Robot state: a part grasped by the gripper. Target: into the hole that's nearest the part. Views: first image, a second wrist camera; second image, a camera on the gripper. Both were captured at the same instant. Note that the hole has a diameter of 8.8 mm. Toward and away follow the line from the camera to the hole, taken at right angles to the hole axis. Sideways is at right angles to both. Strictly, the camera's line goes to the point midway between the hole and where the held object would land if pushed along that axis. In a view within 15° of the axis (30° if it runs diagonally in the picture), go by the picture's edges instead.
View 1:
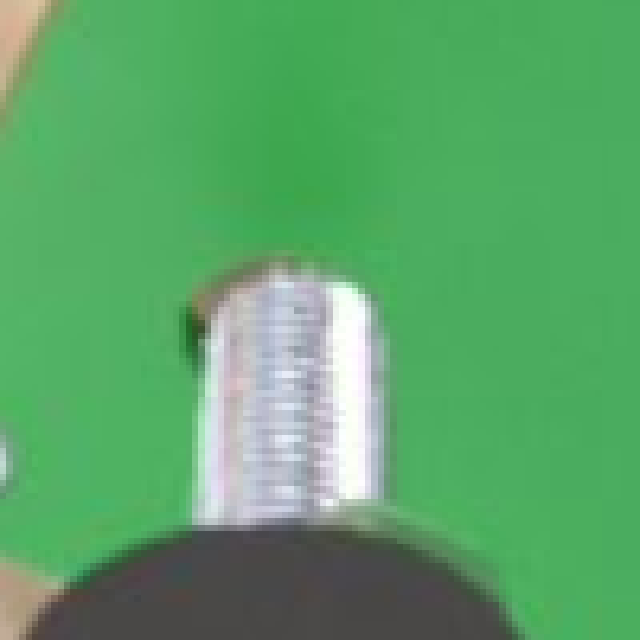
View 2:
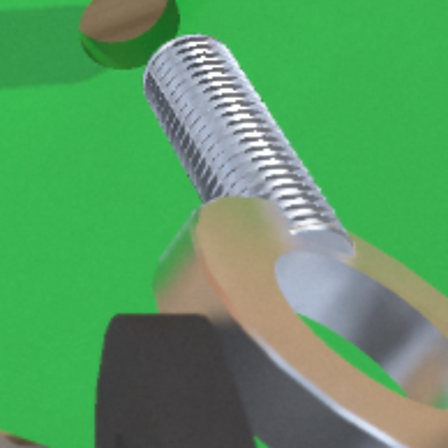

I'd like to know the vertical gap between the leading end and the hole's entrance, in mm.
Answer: 6.0 mm

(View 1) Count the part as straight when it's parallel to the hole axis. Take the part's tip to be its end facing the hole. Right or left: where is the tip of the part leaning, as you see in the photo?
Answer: right

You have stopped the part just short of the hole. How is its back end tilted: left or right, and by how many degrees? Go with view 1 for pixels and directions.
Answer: Left, 2°

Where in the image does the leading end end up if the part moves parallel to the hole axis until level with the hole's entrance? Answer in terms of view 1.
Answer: (294, 266)

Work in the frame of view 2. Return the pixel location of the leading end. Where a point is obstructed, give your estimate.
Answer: (186, 72)

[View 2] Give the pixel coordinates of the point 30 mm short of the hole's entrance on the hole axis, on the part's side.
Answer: (211, 235)

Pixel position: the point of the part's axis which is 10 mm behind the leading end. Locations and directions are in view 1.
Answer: (291, 460)

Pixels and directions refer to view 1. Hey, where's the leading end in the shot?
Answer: (295, 339)

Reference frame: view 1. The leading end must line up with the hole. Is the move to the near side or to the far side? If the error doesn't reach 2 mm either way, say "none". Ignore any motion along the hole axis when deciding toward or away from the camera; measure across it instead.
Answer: far side

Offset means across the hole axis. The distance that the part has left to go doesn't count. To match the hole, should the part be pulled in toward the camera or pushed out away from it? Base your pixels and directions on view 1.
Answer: Pushed out

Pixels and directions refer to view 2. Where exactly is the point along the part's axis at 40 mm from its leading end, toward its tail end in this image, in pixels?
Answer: (370, 385)

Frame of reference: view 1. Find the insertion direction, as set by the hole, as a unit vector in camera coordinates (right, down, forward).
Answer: [0.02, -0.50, 0.86]

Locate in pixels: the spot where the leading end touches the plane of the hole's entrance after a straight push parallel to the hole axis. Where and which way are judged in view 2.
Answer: (170, 36)

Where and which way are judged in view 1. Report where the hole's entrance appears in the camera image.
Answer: (272, 332)

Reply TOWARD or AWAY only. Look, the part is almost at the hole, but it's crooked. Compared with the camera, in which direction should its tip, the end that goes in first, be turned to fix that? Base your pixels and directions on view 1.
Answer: TOWARD

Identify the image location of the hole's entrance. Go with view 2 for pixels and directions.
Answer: (129, 26)

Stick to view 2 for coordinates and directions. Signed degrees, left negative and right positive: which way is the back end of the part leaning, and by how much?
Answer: +4°

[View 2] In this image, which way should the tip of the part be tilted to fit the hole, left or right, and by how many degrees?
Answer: Right, 4 degrees

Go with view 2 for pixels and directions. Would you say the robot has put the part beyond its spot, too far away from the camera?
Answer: Yes

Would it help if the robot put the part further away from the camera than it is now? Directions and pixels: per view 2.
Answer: No
